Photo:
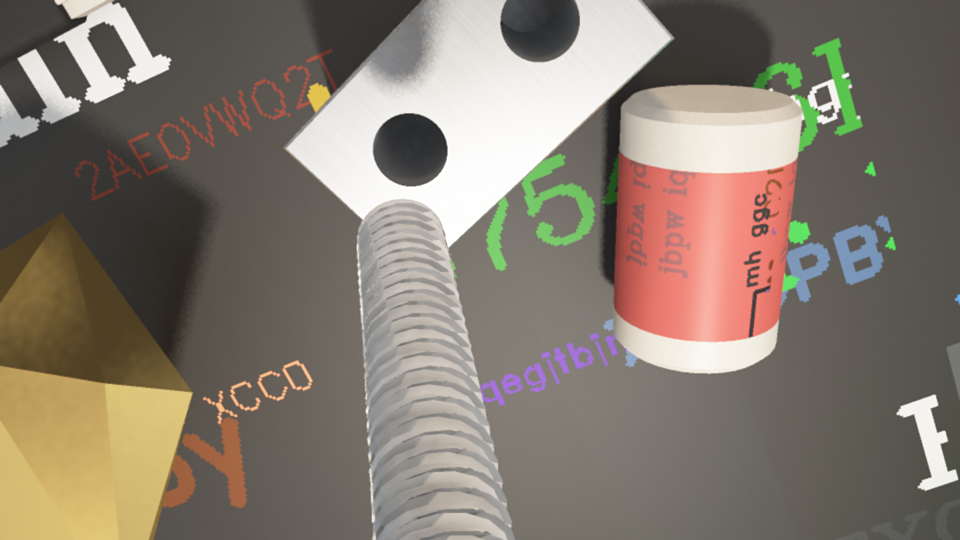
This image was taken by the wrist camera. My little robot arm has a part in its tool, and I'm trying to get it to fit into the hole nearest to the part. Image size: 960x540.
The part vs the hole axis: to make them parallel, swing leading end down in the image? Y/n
Yes
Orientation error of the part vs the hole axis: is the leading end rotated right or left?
Left
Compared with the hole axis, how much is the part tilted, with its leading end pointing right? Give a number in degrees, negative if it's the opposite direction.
-8
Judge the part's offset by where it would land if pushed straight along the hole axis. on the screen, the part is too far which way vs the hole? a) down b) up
a
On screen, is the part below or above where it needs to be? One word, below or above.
below
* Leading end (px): (401, 235)
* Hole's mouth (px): (410, 150)
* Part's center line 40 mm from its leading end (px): (430, 444)
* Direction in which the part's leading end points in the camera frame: [-0.15, -0.53, 0.83]
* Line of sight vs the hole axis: 14°
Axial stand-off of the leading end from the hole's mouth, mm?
Unclear when looking along the axis: probably 31 to 47 mm. A look from the side would settle it.
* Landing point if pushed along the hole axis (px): (418, 168)
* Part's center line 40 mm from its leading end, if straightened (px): (363, 379)
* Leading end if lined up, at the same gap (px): (390, 213)
